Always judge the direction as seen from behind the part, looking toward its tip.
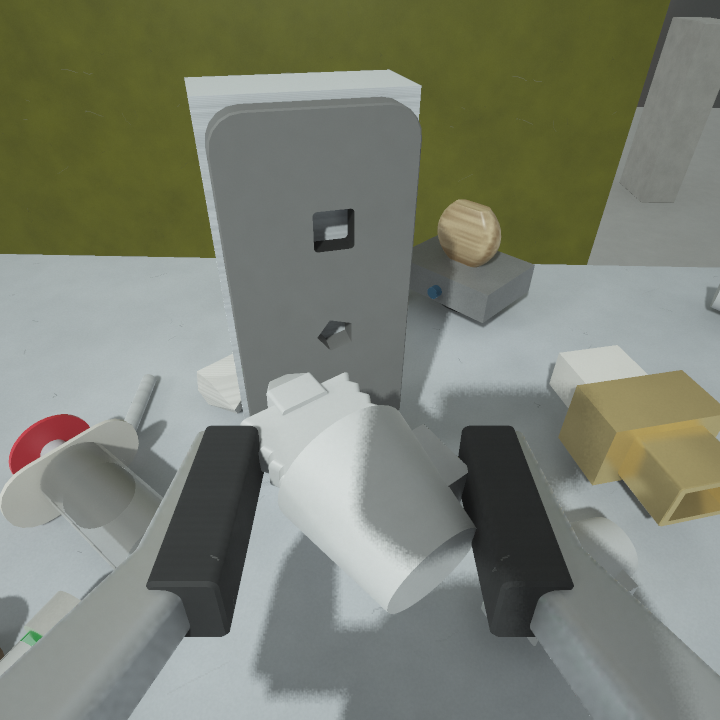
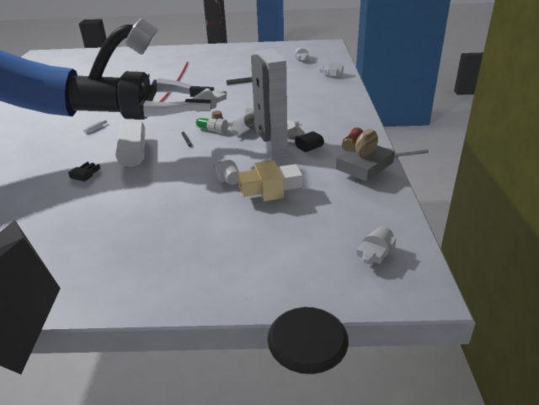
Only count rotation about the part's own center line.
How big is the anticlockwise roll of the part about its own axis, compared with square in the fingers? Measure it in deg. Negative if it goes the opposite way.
-4.0

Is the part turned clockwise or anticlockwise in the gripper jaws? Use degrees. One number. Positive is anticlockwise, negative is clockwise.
-4.0
